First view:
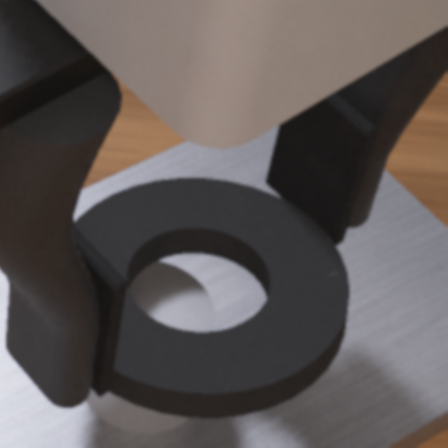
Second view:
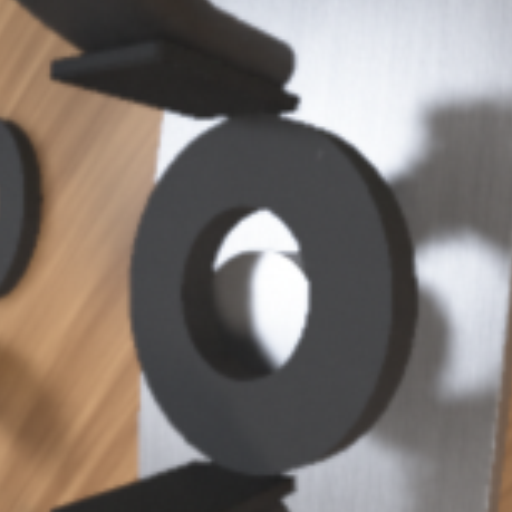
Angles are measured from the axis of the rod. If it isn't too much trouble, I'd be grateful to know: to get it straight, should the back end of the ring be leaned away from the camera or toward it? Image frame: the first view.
Toward
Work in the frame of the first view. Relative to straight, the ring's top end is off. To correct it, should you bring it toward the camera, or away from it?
toward
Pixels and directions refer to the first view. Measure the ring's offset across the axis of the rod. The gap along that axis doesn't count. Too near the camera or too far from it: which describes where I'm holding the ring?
Too near the camera.
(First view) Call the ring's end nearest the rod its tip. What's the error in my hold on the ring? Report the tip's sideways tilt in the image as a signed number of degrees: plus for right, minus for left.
4°
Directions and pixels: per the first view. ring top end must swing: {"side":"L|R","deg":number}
{"side":"R","deg":4}
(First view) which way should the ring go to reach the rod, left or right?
left
